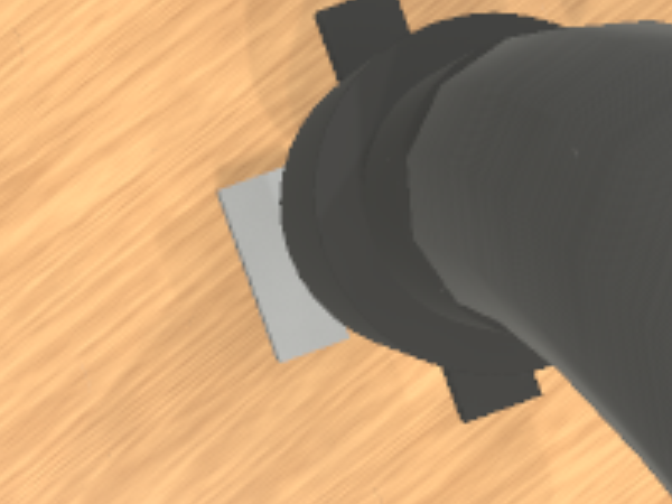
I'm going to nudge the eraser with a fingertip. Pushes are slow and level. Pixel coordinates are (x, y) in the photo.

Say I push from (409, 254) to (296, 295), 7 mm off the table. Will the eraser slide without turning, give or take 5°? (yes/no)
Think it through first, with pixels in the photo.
In the photo, it goes mostly left.
The center of mass is at (281, 263).
The push's line passes below the center of mass.
Pushing left, below the center of mass, turns it clockwise.
Answer: no
